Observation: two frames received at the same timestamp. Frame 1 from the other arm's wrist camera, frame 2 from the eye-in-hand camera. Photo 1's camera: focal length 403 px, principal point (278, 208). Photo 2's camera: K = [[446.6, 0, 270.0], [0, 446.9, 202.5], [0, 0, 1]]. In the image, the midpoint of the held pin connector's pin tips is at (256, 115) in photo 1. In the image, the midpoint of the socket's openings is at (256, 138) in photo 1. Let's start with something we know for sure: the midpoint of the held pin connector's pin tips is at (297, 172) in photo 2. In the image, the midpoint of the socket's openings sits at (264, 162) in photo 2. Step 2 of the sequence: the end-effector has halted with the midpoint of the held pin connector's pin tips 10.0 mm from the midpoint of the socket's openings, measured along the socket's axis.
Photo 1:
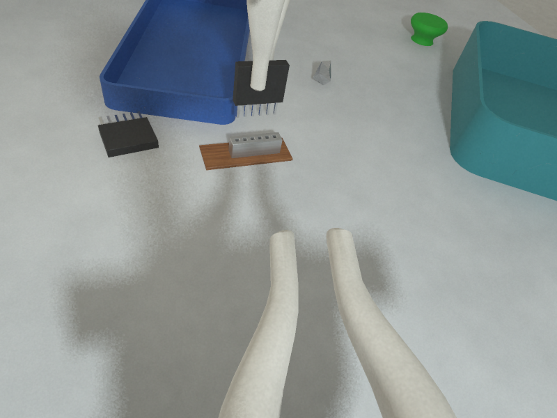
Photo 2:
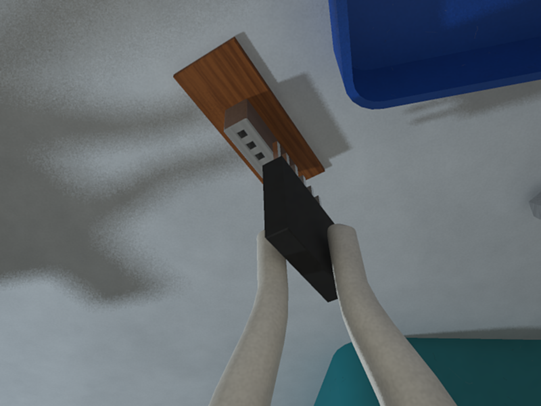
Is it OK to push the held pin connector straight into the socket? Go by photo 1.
No. Move the held pin connector 2.0 mm right and 10.6 mm closer to the camera. Then slide it straight in.
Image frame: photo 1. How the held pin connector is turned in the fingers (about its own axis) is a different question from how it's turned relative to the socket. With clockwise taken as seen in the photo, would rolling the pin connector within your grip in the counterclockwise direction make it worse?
Yes
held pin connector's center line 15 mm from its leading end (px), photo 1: (258, 95)
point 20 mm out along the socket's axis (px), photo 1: (259, 112)
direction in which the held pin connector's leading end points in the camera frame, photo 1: [-0.15, 0.66, 0.74]
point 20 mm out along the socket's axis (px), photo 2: (265, 204)
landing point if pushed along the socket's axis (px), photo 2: (295, 152)
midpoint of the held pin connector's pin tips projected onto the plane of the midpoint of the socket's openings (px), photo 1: (254, 127)
